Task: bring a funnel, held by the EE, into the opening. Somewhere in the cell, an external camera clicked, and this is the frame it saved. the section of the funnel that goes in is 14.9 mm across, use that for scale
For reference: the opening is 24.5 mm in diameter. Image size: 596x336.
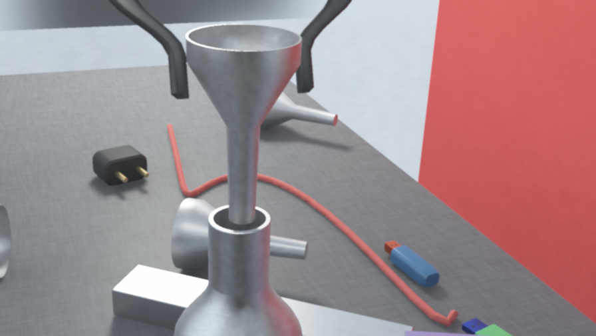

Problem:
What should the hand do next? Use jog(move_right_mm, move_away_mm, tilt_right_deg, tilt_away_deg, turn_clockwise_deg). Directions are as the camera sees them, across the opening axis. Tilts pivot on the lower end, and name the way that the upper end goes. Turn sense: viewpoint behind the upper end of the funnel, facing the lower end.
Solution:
jog(-1.1, 0.6, 0, 0, 0)
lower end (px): [242, 218]
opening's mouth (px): [239, 218]
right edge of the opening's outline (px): [266, 218]
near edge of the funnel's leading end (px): [241, 224]
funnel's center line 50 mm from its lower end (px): [243, 114]
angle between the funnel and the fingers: 25 degrees
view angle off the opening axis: 62 degrees
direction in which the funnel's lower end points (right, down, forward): [-0.04, 0.92, 0.40]

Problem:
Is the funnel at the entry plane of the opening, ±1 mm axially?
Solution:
yes
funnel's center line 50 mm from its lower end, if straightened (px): [243, 114]
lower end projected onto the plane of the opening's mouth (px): [242, 218]
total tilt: 0 degrees
